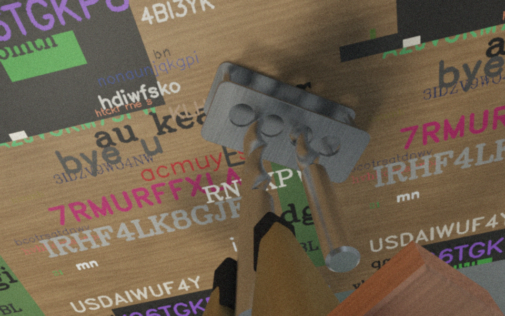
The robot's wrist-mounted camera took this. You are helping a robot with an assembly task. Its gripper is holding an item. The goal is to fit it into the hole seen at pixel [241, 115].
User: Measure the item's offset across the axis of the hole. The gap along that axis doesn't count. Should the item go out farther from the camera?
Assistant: No
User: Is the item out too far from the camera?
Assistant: Yes
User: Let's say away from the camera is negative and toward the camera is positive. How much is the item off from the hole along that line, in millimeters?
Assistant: -4.6 mm
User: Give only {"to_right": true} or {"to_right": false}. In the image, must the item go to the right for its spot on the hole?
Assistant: {"to_right": false}
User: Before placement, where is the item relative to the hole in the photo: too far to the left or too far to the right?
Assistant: It's too far to the right.
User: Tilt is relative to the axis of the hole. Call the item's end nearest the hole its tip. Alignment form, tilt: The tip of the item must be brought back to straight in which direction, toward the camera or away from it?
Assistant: The tip must be brought back 4° toward the camera.
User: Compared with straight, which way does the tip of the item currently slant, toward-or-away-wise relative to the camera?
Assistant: Away from the camera
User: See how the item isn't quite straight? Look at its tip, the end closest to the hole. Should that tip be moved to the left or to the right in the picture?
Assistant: Left
